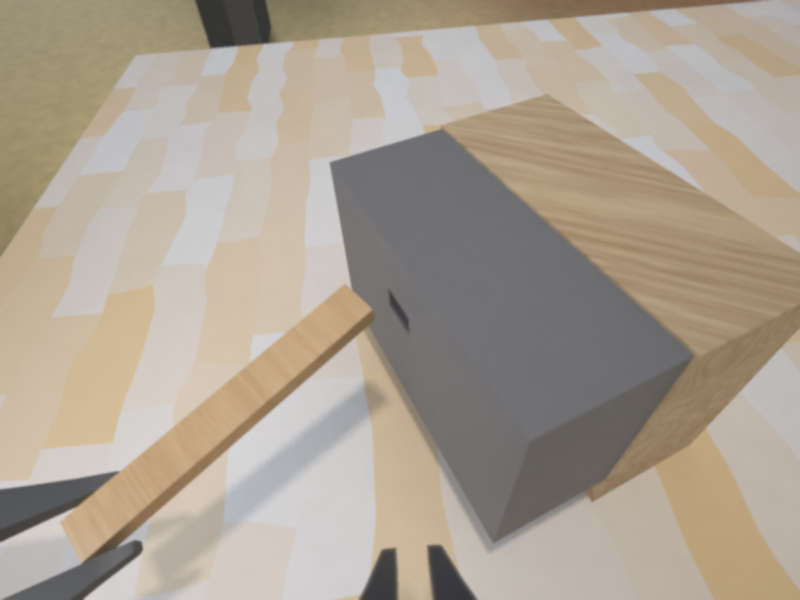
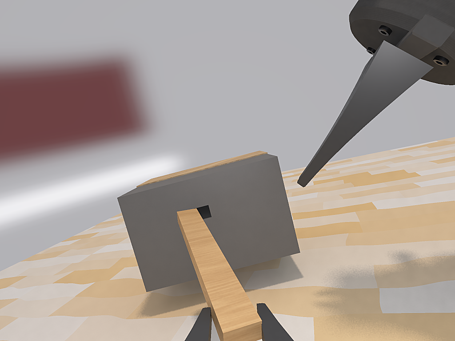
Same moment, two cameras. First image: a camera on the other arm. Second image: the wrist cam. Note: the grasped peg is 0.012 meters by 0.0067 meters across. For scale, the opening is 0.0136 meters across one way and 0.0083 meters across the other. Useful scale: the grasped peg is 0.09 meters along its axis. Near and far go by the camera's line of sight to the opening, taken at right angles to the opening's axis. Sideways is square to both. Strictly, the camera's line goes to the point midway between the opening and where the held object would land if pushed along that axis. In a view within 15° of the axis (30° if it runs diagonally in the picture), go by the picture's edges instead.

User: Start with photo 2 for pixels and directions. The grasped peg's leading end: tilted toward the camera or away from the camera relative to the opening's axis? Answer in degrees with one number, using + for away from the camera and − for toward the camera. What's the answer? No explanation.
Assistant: -1

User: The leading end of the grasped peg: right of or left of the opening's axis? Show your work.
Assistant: Leading end at [187, 215], opening at [199, 213]
Gap along the axis ≈ 9.2 mm
Pushed straight in, it lands at [189, 211]
Its miss has a component of 10.9 px left
Scale that way ≈ 1.56 px/mm
Offset = 10.9 / 1.56 = 7.0 mm
=> Left

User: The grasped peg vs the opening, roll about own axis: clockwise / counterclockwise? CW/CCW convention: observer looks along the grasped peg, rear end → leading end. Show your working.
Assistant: Across its leading end, its midline runs from [177, 216] to [196, 213]
Matched to the opening, that would run from [177, 218] to [196, 211]
So it's rolled about 11° clockwise
=> Clockwise

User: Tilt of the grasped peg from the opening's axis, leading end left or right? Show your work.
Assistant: Leading end at [187, 215]
50 mm back along its center line: [207, 259]
If it were straight, that would be at [171, 248]
The difference has a component of 38.8 px right
At about 2.35 px/mm, that's 38.8 / 2.35 = 16.5 mm
Its rear end leans asin(16.5 / 50) = 19° that way, so its leading end points left
=> Left
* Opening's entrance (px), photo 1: [398, 312]
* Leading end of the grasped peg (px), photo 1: [360, 301]
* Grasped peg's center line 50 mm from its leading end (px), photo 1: [218, 423]
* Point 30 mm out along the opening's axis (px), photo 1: [300, 351]
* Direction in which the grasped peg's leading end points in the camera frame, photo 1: [0.73, -0.64, 0.25]
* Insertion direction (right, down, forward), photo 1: [0.90, -0.35, 0.26]
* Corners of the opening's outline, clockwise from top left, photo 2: [187, 210], [208, 204], [211, 217], [191, 222]
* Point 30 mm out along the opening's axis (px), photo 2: [194, 228]
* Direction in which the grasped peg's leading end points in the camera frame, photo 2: [-0.32, -0.23, 0.92]
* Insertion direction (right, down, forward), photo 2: [-0.02, -0.11, 0.99]
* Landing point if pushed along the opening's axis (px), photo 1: [389, 290]

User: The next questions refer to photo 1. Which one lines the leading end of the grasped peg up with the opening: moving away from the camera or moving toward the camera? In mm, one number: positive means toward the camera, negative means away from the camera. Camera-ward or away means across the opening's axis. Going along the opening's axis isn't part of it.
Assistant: 1.3

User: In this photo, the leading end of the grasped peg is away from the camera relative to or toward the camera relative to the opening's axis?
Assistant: Away
